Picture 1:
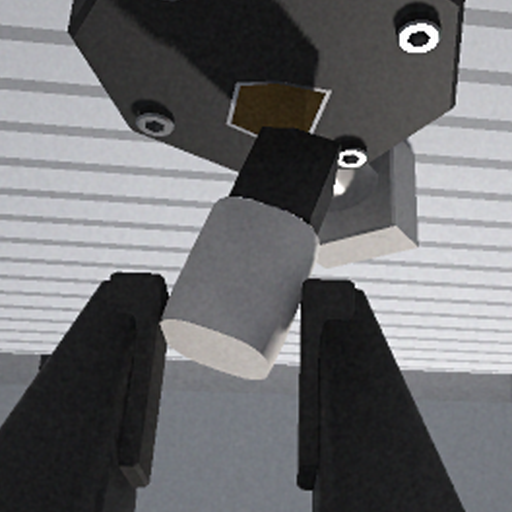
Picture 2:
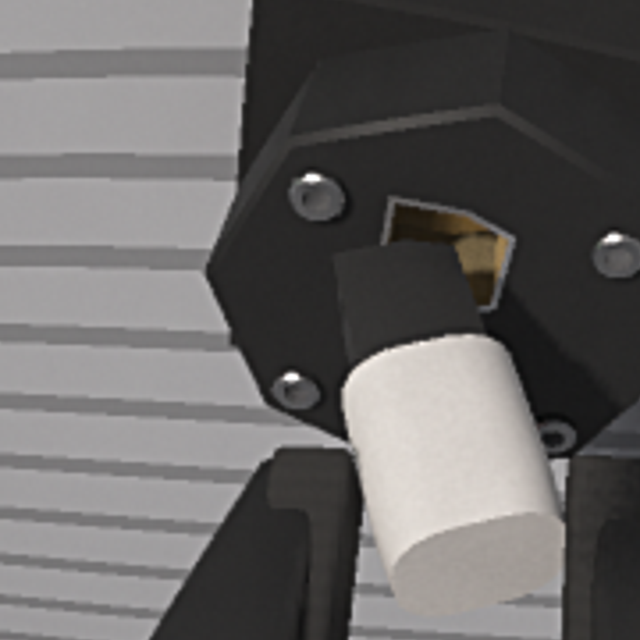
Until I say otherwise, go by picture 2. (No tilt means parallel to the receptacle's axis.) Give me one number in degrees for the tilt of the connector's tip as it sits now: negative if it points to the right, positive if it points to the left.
+19°

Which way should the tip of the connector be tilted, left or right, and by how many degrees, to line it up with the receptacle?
Right, 19 degrees

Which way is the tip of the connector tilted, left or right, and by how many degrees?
Left, 19 degrees

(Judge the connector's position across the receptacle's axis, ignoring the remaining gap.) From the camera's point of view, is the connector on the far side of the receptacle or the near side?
The near side

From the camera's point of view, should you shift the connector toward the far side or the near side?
The far side

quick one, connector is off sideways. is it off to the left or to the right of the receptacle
to the left

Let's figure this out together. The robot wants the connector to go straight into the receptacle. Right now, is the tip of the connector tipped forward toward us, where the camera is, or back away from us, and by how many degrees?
Forward toward us, 2 degrees.

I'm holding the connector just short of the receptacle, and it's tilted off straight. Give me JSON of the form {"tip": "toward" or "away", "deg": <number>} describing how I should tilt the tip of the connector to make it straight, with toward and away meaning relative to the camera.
{"tip": "away", "deg": 2}

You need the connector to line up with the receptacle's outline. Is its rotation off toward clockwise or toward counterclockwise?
It's off toward counterclockwise.

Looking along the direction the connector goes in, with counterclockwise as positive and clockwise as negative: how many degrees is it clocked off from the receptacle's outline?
12°

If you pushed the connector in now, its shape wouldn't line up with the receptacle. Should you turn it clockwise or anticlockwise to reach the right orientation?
Turn it clockwise.
